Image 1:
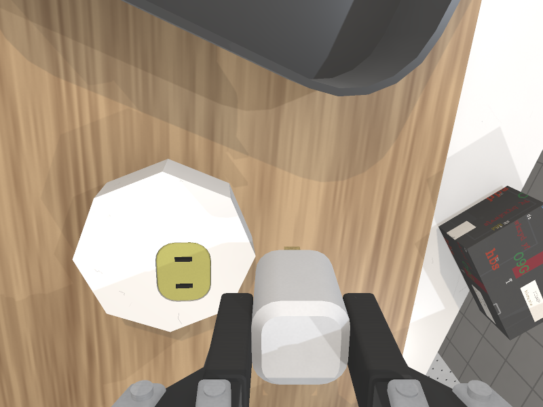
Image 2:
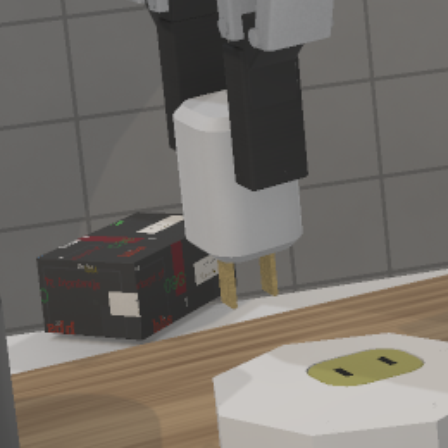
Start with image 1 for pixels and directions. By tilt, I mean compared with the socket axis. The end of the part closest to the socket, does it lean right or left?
It leans right.
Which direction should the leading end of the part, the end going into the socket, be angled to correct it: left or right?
left
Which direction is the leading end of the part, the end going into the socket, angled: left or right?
right
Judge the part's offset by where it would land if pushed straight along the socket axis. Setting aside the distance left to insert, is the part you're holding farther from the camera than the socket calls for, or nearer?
Nearer
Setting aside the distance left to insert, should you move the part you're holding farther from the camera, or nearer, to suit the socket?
Farther
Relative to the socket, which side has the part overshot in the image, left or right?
Right
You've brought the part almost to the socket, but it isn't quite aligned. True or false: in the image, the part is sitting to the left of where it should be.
False
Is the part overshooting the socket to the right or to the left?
right
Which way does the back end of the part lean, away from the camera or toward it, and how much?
Toward the camera, 4 degrees.
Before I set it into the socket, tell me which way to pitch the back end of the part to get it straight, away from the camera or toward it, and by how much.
Away from the camera by 4°
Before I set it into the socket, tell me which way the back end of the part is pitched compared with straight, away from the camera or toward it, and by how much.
Toward the camera by 4°
